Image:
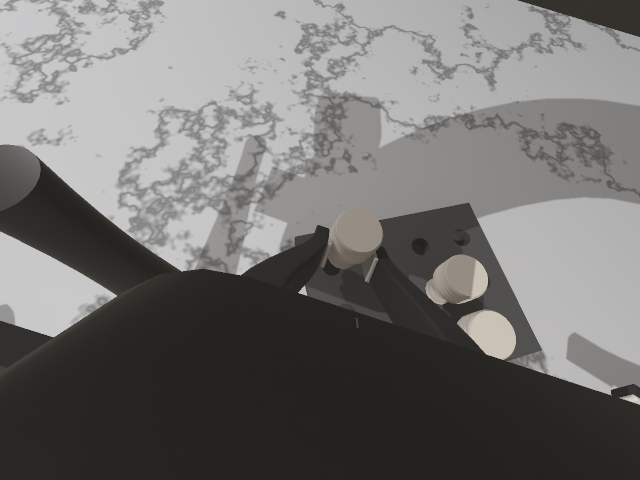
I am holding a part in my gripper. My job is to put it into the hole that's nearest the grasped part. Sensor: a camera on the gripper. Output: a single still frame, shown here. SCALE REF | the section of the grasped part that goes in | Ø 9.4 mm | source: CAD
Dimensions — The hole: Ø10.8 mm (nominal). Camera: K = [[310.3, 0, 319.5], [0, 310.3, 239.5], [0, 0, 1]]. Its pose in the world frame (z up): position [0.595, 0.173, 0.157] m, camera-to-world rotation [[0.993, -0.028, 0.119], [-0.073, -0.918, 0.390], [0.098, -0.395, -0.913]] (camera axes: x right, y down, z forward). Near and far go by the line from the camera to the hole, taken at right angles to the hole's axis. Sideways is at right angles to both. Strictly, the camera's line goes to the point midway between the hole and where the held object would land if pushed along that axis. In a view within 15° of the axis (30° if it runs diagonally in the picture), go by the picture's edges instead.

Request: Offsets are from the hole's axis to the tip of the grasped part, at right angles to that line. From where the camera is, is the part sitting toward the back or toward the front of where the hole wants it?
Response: back

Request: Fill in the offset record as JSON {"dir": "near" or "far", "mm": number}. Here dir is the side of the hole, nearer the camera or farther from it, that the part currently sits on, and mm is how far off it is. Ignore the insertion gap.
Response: {"dir": "far", "mm": 1.2}
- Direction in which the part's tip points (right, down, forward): [-0.19, 0.39, 0.90]
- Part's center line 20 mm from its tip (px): [348, 246]

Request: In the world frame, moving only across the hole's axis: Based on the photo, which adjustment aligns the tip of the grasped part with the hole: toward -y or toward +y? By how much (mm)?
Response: -y, 0.3 mm
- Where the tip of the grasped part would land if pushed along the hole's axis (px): [335, 265]
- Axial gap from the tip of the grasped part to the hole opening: 7.7 mm

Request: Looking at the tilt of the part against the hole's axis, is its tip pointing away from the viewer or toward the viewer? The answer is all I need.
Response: Toward

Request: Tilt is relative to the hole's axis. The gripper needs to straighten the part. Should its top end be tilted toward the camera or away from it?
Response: toward

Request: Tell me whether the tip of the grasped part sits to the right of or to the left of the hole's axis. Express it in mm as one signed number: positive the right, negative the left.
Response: 1.6

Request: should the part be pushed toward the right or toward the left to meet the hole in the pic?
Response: toward the left

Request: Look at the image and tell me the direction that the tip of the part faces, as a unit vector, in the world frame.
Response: [-0.09, 0.00, -1.00]
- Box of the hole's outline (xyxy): [322, 256, 341, 275]

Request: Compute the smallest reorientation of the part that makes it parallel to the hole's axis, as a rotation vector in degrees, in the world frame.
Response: [0, -5, 0]
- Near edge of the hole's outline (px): [328, 274]

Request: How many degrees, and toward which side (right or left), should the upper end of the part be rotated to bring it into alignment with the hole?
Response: 4.9° to the left

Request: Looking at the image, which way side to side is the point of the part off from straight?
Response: Left
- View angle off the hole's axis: 20.2°
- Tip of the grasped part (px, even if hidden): [337, 260]

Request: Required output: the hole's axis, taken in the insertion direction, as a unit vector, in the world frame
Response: [0.00, 0.00, -1.00]
